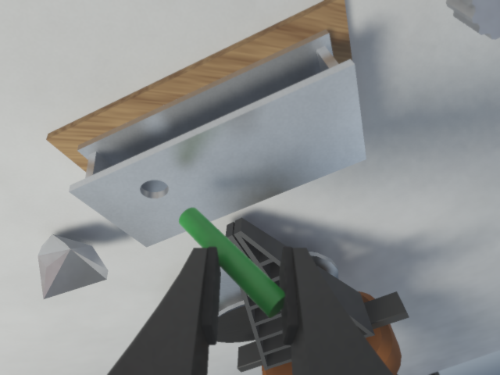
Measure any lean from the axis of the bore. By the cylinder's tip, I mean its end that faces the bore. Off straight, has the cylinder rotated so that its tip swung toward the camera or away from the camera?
Away from the camera
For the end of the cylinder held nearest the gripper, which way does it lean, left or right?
right
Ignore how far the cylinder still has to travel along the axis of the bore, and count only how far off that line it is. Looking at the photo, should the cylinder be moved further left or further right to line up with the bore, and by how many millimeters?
Further left, 10.2 mm
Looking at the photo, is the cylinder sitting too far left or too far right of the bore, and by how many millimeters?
Too far right, 10.2 mm
